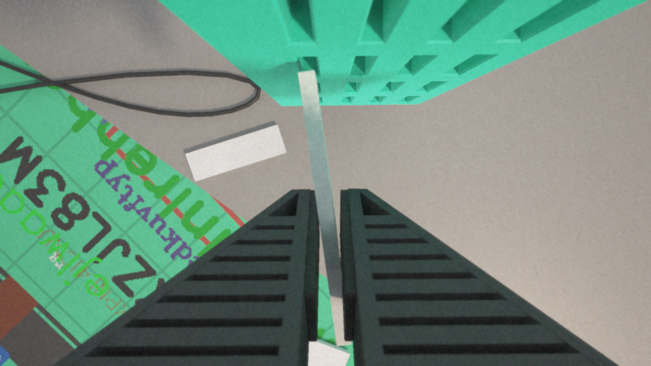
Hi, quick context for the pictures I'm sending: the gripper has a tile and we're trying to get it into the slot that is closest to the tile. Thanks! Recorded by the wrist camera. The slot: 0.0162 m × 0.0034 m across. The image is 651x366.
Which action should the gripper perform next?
Tilt the tile's back end 7 degrees left and 2 degrees toward the camera, pivoting on its tip. Then push it straight in.
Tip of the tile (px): (308, 77)
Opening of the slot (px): (308, 68)
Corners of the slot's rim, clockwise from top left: (296, 57), (316, 57), (318, 77), (303, 77)
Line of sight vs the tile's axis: 81 degrees
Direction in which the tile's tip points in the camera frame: [-0.13, -0.98, -0.15]
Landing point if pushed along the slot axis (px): (308, 68)
